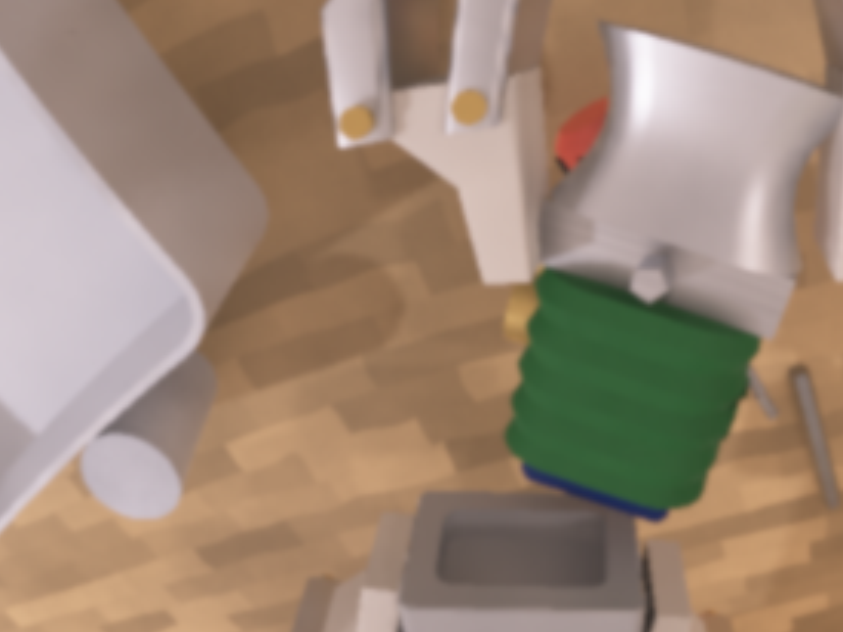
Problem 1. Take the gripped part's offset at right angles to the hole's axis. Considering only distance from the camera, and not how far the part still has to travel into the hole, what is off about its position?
It is too far from the camera
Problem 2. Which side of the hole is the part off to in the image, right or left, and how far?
Right, 13 mm
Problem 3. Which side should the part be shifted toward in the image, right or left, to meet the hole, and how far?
Left, 13 mm
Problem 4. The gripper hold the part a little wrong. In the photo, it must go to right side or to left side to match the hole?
Left side
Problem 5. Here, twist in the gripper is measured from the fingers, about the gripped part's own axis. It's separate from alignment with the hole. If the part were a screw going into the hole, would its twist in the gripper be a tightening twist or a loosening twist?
It would be a tightening twist of 10 degrees.
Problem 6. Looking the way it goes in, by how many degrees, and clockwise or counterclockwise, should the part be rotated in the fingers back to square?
It should be rotated 10° counterclockwise back to square.
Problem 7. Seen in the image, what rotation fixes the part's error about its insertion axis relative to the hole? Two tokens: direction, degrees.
anticlockwise 17
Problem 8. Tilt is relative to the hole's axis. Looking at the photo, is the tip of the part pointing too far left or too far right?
It's pointing too far left.
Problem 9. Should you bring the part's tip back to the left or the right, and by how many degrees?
The right, 9°
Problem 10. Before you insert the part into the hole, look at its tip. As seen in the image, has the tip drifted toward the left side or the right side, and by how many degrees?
The left side, 9 degrees
